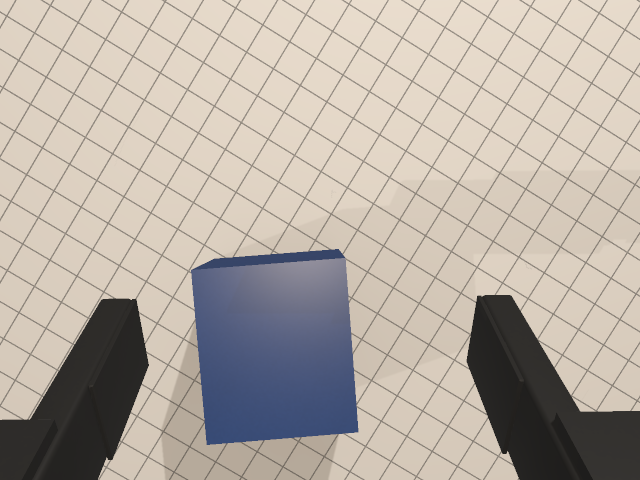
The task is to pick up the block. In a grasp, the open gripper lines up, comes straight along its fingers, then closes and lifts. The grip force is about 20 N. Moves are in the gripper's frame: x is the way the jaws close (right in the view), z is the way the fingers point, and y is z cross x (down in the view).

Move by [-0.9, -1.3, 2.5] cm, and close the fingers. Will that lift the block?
No

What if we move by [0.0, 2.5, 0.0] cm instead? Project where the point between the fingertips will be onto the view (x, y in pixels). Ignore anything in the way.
[309, 422]

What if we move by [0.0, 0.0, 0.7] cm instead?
[308, 310]

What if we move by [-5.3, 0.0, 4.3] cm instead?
[113, 233]

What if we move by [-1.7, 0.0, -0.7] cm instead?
[217, 355]

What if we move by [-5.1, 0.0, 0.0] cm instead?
[50, 333]

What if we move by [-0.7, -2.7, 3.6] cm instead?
[279, 145]

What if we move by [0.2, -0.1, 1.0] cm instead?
[319, 297]

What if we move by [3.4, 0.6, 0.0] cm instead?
[473, 353]
